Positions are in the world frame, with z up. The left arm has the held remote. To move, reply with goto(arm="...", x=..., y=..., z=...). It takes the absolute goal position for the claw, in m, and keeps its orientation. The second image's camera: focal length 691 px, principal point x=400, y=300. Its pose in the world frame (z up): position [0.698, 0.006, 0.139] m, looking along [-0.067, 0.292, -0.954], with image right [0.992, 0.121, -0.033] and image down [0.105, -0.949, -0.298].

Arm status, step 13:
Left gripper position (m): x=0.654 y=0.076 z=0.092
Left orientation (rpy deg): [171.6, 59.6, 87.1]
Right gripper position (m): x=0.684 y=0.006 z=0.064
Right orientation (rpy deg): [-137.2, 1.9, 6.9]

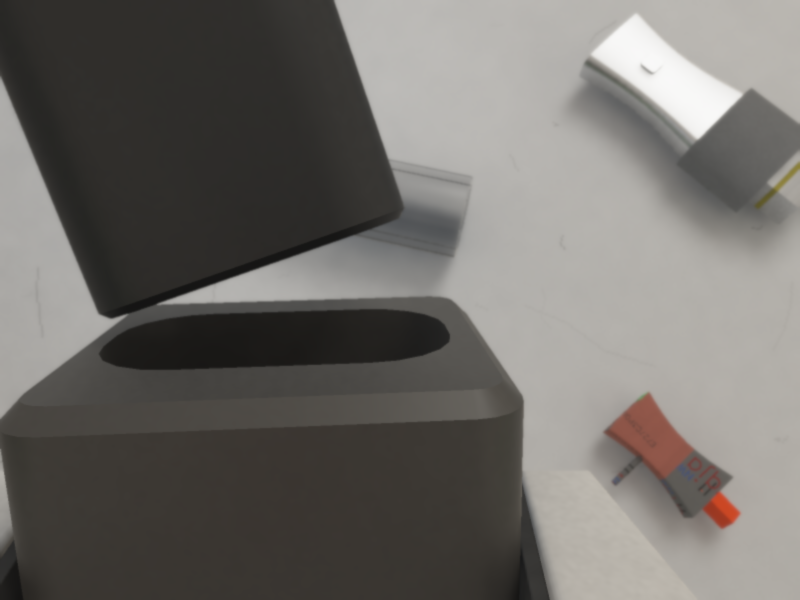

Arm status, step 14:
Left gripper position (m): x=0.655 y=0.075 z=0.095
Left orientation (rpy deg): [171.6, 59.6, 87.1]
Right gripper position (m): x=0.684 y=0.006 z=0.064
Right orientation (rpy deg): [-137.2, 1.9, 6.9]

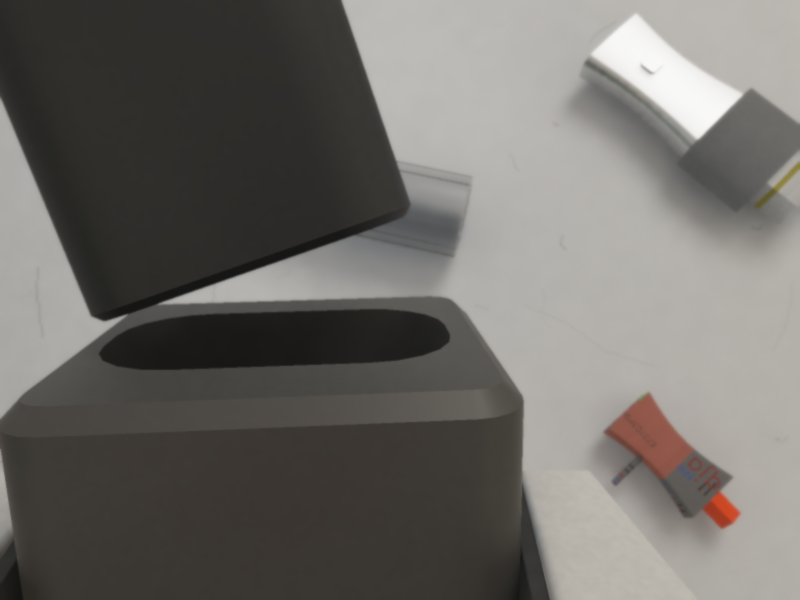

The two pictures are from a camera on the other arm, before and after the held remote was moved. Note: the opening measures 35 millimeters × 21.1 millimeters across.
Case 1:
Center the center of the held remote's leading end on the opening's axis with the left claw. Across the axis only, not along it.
goto(arm="left", x=0.657, y=0.074, z=0.096)

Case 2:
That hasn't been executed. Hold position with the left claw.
goto(arm="left", x=0.655, y=0.075, z=0.095)
